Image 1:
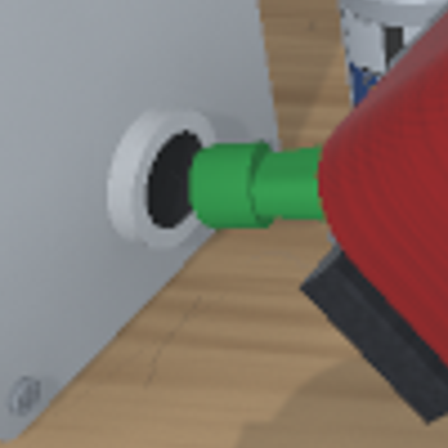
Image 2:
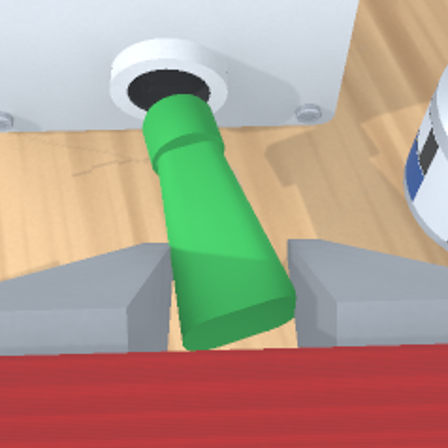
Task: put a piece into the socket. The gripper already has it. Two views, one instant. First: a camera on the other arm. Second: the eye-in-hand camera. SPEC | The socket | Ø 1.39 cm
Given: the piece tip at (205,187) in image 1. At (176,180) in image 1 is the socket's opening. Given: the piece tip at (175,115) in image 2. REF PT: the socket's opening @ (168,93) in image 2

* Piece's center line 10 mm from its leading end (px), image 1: (269,184)
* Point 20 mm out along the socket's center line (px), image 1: (293,209)
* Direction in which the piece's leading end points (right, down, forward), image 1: [-0.98, 0.05, 0.19]
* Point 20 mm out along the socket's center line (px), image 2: (164,197)
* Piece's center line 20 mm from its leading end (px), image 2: (206,210)
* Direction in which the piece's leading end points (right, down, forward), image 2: [-0.30, -0.69, 0.66]
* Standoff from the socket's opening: 4 mm
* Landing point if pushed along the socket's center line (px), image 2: (175,96)
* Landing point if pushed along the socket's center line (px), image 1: (182,181)
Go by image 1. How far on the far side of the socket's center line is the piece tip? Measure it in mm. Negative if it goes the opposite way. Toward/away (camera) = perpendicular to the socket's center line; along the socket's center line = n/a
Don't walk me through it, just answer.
+2
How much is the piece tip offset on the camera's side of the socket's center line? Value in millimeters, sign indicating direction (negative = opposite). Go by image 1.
-2
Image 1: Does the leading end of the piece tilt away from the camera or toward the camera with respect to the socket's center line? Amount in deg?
8 degrees toward
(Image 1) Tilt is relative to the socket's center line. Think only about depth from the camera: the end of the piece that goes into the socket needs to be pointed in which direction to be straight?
Away from the camera
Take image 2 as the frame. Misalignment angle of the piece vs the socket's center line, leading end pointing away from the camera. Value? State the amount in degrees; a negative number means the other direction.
+8
